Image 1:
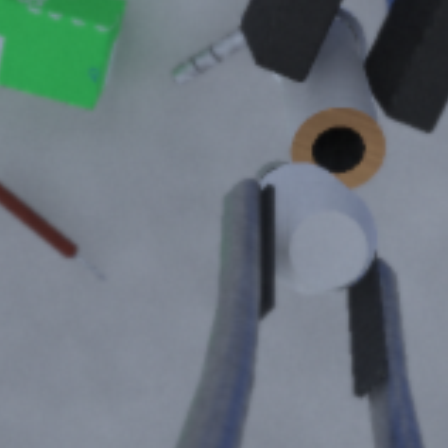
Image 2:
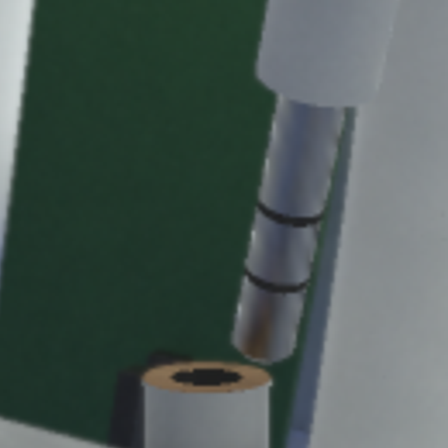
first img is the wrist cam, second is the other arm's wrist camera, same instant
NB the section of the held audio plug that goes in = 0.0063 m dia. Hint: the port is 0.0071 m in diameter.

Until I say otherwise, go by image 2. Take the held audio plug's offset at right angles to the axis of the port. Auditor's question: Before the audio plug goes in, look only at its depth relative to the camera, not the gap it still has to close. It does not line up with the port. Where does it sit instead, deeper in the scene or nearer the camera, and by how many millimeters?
Deeper in the scene, 7.4 mm
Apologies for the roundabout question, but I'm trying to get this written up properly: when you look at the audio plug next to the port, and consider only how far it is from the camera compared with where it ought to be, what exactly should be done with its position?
Move it closer to the camera
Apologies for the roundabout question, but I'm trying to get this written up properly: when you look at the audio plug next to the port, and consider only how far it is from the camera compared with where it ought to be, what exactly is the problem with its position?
It's too far from the camera
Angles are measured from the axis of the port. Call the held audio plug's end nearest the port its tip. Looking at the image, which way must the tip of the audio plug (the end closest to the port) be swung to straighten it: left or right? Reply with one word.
right
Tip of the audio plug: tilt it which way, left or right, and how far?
8.8° to the right
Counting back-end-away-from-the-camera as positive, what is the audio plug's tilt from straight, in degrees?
-21.3 degrees
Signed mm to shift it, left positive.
5.4 mm
